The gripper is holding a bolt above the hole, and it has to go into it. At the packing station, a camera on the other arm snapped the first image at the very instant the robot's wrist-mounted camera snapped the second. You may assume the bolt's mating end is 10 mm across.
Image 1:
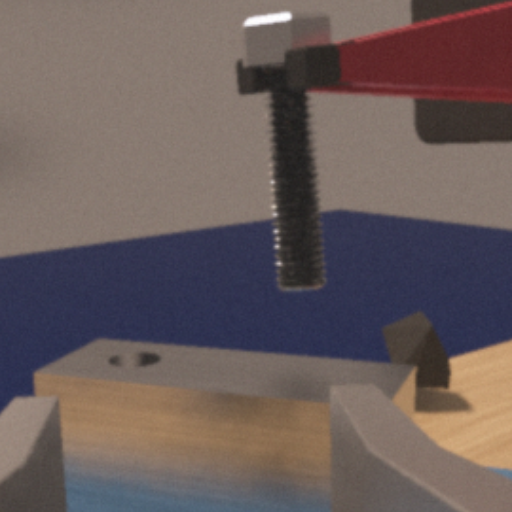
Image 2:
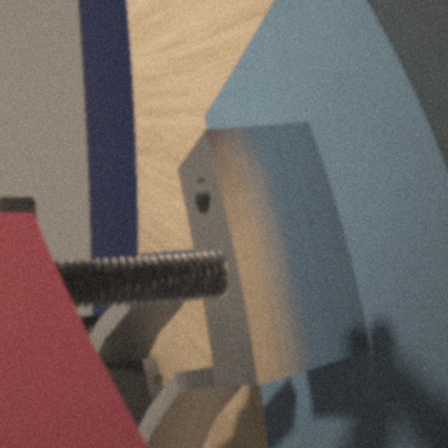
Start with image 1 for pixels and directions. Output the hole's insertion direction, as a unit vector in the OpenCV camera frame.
[0.03, 0.95, 0.30]
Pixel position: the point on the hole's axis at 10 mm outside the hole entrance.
[132, 308]
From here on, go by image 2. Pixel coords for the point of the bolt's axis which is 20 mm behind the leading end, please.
[126, 281]
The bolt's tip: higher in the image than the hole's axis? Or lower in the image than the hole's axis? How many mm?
lower, 19 mm
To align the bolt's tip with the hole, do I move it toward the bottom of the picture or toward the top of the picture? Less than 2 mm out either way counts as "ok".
up
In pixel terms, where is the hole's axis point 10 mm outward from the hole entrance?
[168, 200]
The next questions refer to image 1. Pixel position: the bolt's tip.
[301, 285]
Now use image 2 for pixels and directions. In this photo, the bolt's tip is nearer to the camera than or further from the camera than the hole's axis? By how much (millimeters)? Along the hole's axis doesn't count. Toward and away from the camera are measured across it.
nearer, 30 mm
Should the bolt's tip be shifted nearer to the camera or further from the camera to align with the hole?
further
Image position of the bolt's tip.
[220, 274]
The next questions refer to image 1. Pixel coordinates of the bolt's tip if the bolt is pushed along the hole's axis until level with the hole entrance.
[301, 337]
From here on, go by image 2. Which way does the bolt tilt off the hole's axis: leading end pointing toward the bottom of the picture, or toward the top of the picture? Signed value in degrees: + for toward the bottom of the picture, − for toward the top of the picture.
4
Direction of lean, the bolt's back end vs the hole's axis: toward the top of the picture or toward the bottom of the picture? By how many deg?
up, 4°
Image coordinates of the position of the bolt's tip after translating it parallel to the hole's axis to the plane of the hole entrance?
[265, 266]
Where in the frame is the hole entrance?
[202, 196]
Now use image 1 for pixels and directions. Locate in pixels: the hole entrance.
[135, 359]
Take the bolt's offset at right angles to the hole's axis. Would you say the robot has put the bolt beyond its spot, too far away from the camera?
Yes
